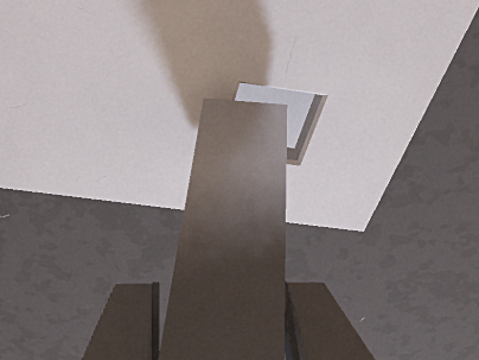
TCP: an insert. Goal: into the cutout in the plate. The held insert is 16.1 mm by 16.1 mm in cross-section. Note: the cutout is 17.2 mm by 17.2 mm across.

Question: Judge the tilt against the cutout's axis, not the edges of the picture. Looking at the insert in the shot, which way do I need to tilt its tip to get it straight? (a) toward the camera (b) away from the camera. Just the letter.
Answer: a
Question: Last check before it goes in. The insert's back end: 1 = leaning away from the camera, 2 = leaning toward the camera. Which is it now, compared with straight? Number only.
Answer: 2
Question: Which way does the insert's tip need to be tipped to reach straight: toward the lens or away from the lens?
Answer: Toward the lens, by 3°.
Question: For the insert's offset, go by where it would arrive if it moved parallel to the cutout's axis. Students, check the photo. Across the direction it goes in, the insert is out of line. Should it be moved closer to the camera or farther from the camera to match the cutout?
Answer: Farther
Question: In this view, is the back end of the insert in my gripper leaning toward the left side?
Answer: Yes
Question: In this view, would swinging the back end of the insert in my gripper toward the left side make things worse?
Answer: Yes
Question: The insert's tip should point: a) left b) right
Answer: a
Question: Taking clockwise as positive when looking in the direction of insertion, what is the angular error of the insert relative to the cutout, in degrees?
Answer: -10°
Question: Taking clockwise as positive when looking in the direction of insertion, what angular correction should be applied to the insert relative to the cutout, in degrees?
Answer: 10°
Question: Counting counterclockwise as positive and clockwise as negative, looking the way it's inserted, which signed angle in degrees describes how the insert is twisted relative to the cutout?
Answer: 10°
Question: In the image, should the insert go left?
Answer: No
